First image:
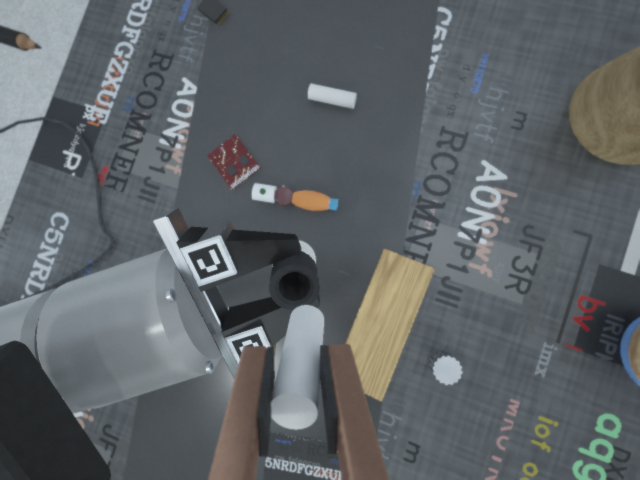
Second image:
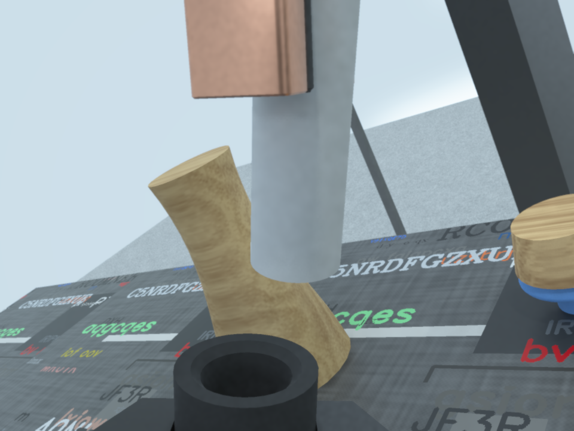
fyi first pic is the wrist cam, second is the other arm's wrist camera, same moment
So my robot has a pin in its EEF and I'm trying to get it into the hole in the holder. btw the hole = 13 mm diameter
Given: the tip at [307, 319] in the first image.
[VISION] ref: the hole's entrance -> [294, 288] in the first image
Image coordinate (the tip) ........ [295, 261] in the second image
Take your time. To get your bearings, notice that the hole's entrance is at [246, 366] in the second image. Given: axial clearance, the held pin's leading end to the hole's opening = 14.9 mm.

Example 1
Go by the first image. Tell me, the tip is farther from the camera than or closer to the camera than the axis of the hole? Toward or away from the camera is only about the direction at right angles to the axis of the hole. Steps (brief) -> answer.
The first image: tip at [307, 319], hole at [294, 288]
The second image: tip at [295, 261], hole at [246, 366]
Let g be the gap along the axis, d the offset away from the first image's camera, and s the offset to the right in the first image
s ≈ 4.4 mm
In the first image it looks 11.4 mm out along the axis: 0.46 g + 0.89 d - 0.03 s = 11.4
In the second image it looks 14.1 mm out along the axis: 0.87 g - 0.17 d + 0.46 s = 14.1
Solving: g = 14.9 mm, d = 5.3 mm
=> farther
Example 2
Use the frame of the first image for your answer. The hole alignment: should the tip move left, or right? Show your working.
Tip at [307, 319], hole at [294, 288]
Gap along the axis ≈ 14.9 mm
Pushed straight in, it lands at [305, 299]
Its miss has a component of 11.0 px right
Scale that way ≈ 2.49 px/mm
Offset = 11.0 / 2.49 = 4.4 mm
=> left
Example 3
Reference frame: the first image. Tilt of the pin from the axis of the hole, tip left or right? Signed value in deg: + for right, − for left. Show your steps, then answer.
Tip at [307, 319]
30 mm back along its center line: [297, 381]
If it were straight, that would be at [310, 378]
The difference has a component of 13.0 px left
At about 3.56 px/mm, that's 13.0 / 3.56 = 3.7 mm
Its tail end leans asin(3.7 / 30) = 7° that way, so its tip points right
=> 7
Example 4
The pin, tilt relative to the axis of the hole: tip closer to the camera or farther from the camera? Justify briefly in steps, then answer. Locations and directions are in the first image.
Tip at [307, 319]
30 mm back along its center line: [297, 381]
If it were straight, that would be at [310, 378]
The difference has a component of 3.6 px farther from the camera
At about 2.88 px/mm, that's 3.6 / 2.88 = 1.2 mm
Its tail end leans asin(1.2 / 30) = 2° that way, so its tip points closer to the camera
=> closer
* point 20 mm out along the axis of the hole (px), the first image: [294, 314]
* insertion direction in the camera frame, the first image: [-0.04, -0.33, 0.94]
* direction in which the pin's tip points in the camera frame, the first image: [0.08, -0.37, 0.93]
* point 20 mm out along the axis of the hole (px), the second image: [248, 229]
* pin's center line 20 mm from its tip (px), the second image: [301, 118]
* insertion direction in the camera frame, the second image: [-0.03, 0.97, 0.26]
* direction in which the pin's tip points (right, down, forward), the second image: [-0.03, 0.92, 0.38]
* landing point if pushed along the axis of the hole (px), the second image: [291, 357]
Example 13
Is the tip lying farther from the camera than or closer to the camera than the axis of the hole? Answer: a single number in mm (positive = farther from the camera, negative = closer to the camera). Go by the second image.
2.6
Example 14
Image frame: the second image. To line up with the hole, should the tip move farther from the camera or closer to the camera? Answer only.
closer
